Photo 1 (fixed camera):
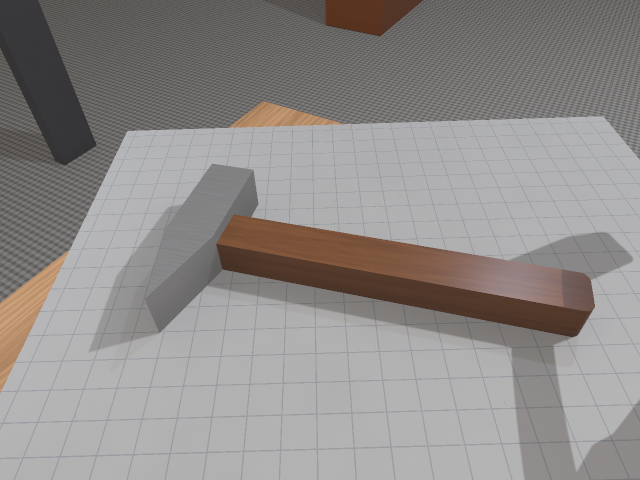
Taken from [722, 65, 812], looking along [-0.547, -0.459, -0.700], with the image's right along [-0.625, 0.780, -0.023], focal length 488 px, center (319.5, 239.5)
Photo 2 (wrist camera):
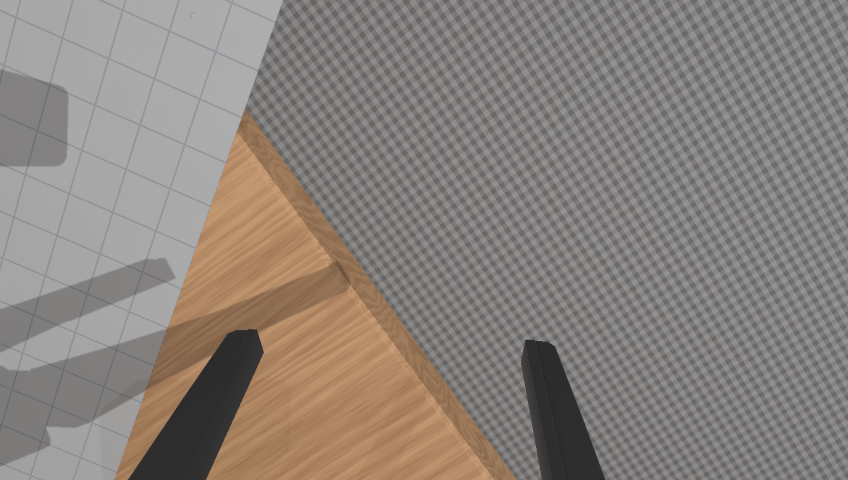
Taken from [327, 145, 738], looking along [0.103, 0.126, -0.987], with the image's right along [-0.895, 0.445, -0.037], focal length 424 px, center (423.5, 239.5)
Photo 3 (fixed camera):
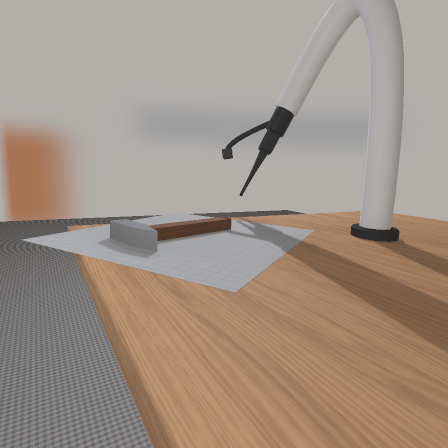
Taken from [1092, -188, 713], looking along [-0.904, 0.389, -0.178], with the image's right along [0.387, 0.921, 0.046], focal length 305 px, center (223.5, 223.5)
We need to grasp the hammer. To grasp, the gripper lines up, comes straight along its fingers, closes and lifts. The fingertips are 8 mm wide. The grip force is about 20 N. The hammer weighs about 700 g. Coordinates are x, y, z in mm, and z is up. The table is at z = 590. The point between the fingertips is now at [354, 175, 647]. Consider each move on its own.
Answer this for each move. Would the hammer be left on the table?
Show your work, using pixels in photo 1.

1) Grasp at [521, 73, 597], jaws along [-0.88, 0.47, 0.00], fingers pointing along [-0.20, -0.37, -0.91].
Open fingertips: [533, 345] and [622, 306]
Their height above the table: 7 mm
Way in: clear.
The fingers overlap it by 12 mm from their tips.
They meet a corner or a slope.
That's too steep for friction to hold.
Answer: Yes

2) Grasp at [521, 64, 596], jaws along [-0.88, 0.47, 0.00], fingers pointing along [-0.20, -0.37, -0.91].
Open fingertips: [515, 336] and [603, 299]
Their height above the table: 6 mm
Way in: clear.
The fingers overlap it by 18 mm from their tips.
They meet a corner or a slope.
That's too steep for friction to hold.
Answer: Yes
